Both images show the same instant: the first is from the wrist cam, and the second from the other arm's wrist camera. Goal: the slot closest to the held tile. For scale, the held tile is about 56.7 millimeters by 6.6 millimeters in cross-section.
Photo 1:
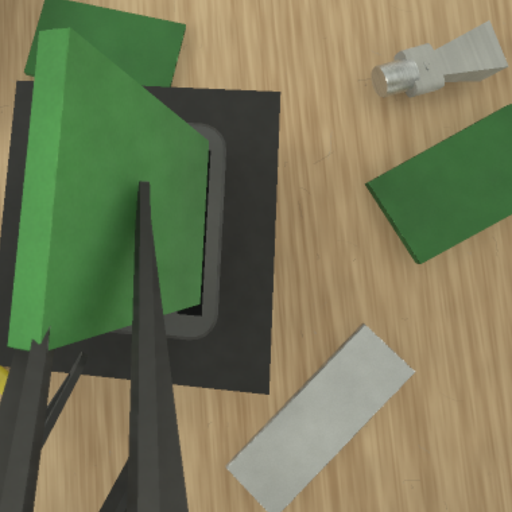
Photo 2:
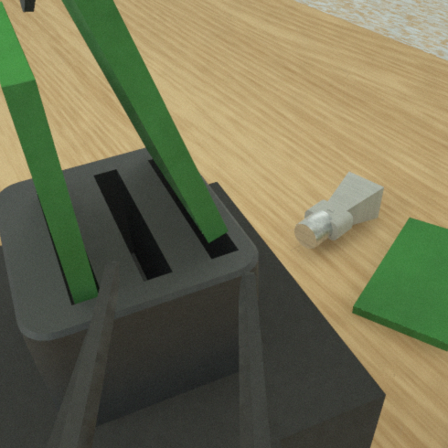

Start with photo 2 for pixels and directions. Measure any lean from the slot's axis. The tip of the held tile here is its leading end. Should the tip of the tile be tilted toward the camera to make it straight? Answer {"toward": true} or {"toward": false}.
{"toward": true}
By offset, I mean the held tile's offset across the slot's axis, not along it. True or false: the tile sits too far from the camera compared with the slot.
True
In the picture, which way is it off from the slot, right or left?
left
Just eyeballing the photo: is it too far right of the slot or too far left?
It's too far left.
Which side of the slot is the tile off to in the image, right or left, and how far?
Left, 1.0 mm
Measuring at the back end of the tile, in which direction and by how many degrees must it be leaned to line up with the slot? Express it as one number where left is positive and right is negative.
-17°
